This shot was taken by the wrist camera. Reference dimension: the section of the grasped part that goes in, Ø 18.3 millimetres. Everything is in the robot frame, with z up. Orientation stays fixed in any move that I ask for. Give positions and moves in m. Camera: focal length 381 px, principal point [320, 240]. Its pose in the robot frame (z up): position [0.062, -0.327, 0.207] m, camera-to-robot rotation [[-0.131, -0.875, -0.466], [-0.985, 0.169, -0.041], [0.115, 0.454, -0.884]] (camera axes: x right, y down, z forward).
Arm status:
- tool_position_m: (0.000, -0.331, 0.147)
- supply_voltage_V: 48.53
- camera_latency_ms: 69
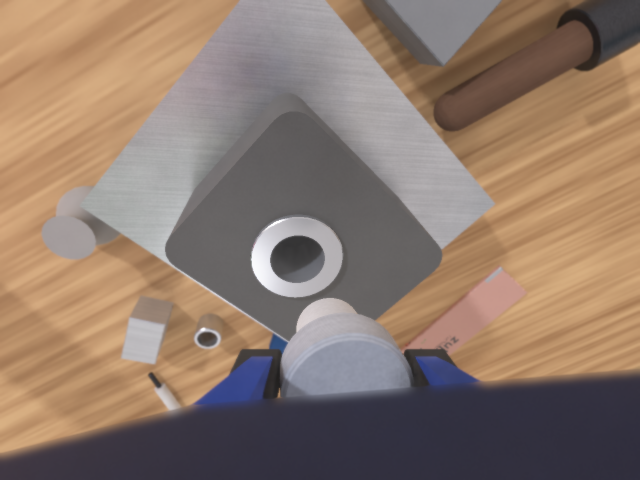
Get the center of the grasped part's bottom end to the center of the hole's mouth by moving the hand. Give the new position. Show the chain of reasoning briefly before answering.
Now at (0.000, -0.331, 0.147)
Move by (-0.001, 0.006, -0.039)
x: 0.000 - 0.001 = -0.001
y: -0.331 + 0.006 = -0.325
z: 0.147 - 0.039 = 0.108
Answer: (-0.001, -0.325, 0.108)

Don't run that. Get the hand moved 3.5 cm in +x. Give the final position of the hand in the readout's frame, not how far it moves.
(0.035, -0.331, 0.147)

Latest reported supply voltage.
48.53 V
